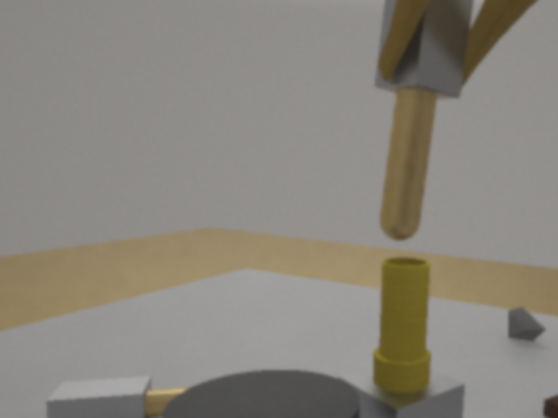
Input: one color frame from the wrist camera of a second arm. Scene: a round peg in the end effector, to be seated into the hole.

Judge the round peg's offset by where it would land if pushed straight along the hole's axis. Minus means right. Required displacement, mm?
-3.6 mm
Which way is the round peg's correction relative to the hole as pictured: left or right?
Right
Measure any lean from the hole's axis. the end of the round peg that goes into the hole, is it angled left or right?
left
